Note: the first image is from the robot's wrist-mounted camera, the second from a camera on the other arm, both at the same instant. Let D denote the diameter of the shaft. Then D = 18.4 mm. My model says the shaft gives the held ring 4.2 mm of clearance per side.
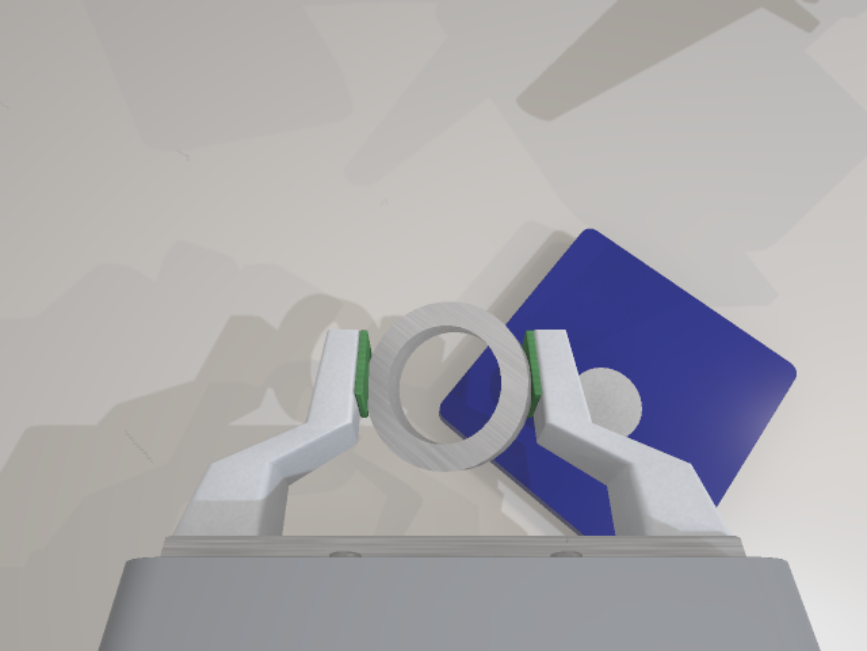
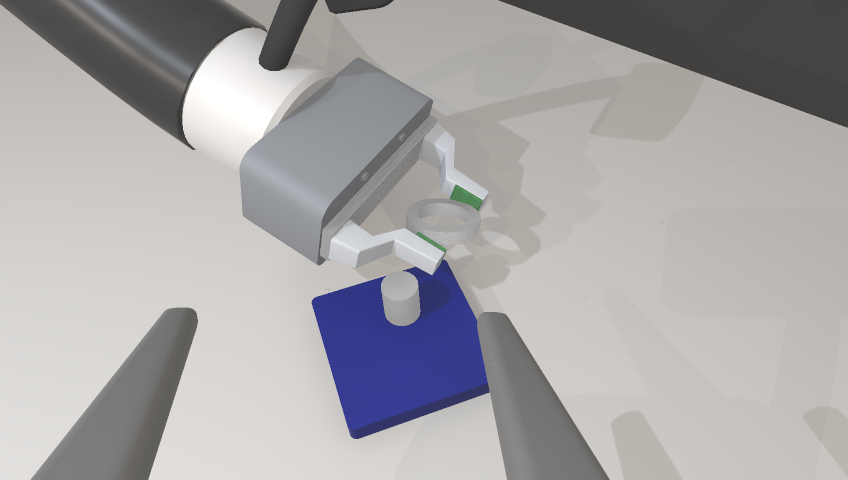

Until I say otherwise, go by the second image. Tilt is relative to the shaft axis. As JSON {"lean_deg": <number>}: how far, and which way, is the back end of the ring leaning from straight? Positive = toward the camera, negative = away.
{"lean_deg": -18}

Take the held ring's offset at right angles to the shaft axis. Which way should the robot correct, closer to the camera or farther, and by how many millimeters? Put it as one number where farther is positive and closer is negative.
-31 mm

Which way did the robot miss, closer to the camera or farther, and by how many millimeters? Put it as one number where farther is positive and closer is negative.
+31 mm

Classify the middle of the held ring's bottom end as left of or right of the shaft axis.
right
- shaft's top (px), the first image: (604, 403)
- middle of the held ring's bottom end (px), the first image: (451, 387)
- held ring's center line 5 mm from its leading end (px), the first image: (445, 384)
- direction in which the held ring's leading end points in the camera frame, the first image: [0.32, 0.23, 0.92]
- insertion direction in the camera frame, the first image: [0.00, 0.31, 0.95]
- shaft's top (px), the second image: (399, 285)
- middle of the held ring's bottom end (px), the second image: (442, 226)
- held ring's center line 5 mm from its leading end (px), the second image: (443, 218)
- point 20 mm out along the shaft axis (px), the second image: (396, 258)
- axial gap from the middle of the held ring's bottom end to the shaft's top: 7 mm
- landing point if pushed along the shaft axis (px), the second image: (442, 236)
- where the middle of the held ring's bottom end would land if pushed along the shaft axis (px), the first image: (450, 392)

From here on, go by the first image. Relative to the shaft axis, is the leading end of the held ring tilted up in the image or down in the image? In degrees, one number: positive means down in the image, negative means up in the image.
-4

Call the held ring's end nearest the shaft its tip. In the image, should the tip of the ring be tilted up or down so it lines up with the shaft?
down
